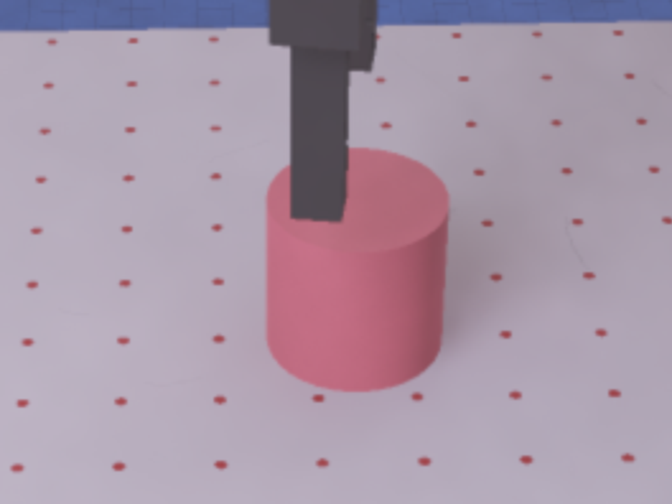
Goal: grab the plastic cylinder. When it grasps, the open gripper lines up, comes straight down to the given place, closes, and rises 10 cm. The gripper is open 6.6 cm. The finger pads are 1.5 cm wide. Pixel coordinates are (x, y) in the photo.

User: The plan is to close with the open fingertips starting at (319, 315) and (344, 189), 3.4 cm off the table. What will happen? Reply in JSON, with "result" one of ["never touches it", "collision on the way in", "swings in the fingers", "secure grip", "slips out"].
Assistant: {"result": "secure grip"}
